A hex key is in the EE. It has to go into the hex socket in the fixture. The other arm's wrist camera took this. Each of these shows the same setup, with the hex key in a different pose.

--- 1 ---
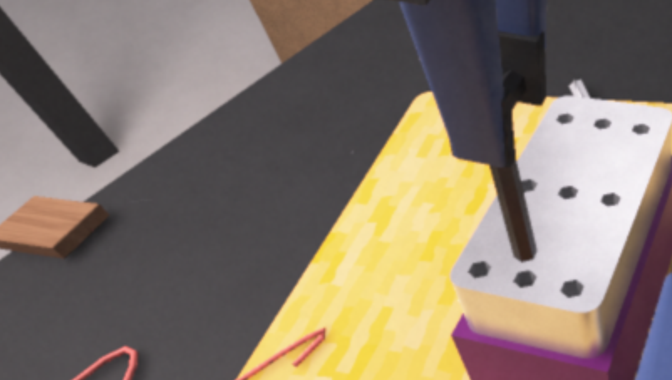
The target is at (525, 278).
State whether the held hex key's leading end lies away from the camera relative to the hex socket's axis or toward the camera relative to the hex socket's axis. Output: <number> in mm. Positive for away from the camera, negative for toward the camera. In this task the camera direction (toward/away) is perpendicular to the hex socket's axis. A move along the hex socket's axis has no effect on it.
-6
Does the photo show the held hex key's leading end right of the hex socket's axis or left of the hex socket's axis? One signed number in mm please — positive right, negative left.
2
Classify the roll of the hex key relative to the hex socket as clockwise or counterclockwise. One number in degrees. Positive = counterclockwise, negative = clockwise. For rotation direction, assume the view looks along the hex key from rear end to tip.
3

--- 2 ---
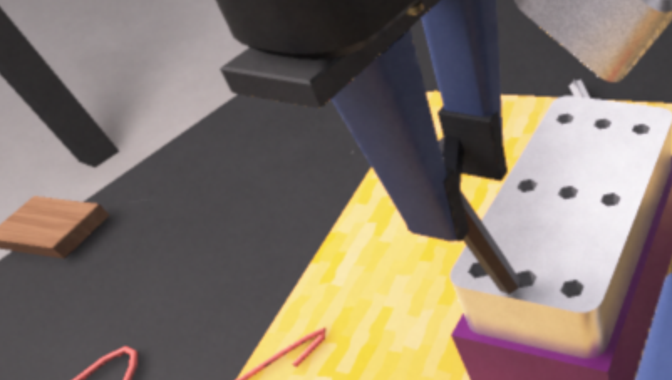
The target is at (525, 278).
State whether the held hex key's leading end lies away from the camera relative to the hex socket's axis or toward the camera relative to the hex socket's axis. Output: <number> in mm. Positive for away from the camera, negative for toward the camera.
-4
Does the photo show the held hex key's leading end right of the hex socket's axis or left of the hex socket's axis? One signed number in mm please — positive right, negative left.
-6
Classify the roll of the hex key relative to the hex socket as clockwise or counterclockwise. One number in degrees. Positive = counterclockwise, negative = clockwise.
19

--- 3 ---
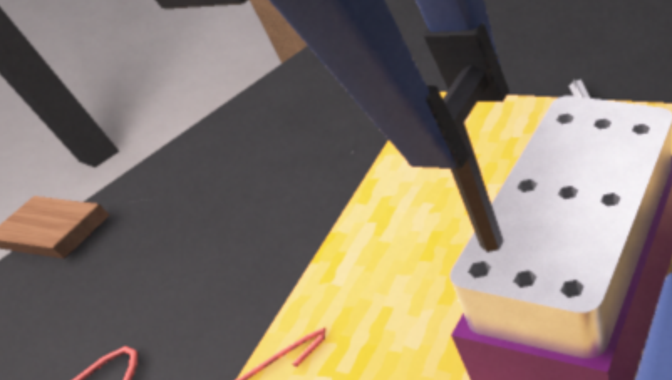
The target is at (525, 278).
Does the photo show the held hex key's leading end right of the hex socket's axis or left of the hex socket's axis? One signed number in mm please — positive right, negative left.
-9
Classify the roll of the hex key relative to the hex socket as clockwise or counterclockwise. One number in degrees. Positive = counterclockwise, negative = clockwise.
0

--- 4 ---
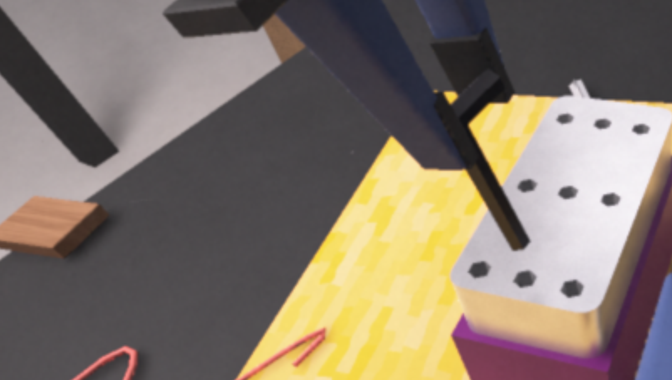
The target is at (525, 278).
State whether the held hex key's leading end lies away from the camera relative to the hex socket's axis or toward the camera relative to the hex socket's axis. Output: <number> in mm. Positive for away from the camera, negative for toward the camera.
1
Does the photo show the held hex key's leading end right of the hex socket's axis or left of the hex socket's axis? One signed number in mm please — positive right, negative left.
1
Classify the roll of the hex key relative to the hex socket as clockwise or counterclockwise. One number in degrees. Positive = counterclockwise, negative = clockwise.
-18

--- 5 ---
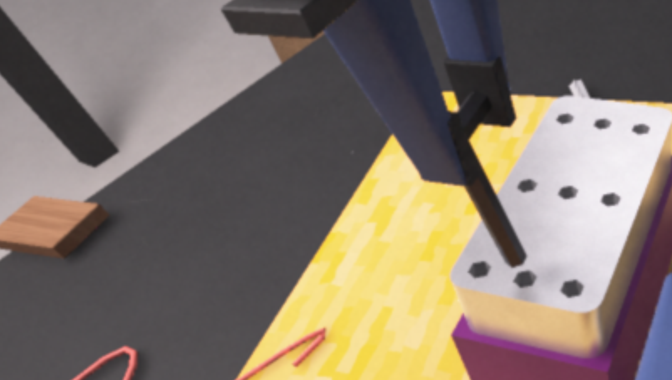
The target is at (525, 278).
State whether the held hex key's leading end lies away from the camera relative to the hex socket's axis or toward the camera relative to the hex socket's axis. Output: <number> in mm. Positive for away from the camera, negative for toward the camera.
2
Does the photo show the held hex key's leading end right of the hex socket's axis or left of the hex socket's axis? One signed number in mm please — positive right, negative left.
-1
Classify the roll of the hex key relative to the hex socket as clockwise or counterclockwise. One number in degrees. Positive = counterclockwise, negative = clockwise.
-1

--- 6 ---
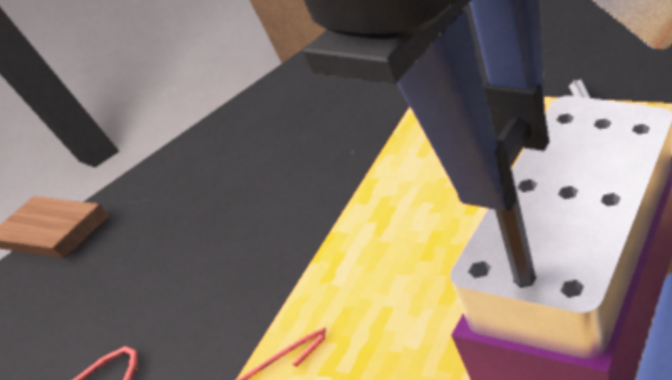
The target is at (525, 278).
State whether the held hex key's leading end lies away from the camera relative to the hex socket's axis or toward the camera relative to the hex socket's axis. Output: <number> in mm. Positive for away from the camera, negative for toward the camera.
0
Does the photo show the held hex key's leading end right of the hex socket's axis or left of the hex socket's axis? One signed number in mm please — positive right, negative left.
0
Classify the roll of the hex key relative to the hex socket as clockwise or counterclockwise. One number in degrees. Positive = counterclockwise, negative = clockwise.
0
